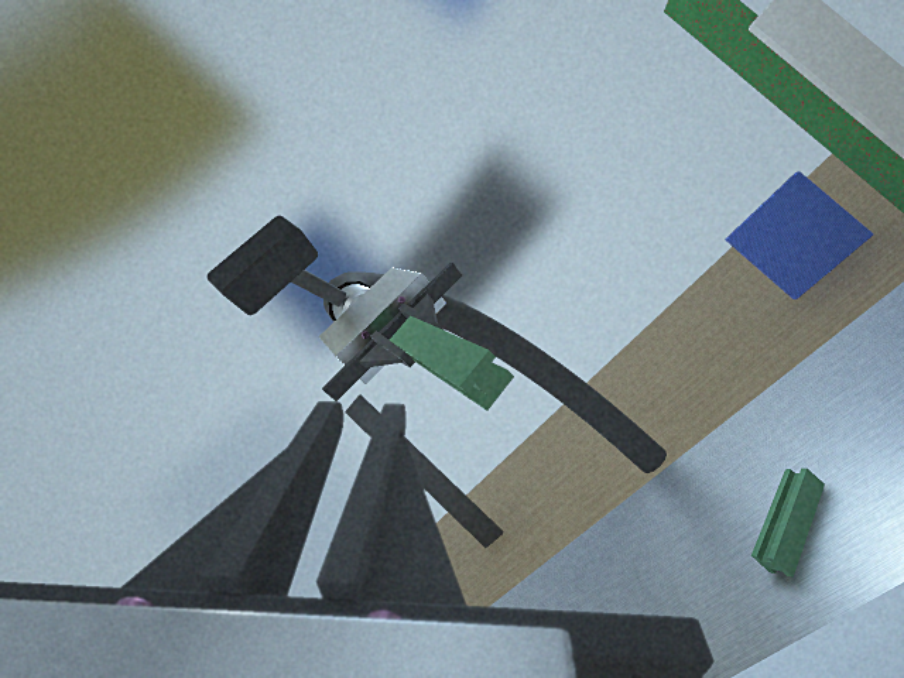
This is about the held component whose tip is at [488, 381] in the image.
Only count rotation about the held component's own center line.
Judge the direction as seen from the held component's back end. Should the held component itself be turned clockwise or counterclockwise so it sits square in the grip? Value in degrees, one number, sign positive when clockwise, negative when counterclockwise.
-5
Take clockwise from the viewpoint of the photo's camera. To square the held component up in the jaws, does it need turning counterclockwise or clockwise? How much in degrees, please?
5° clockwise
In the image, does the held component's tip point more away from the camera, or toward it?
toward
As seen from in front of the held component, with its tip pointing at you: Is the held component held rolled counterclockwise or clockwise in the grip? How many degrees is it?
5° counterclockwise
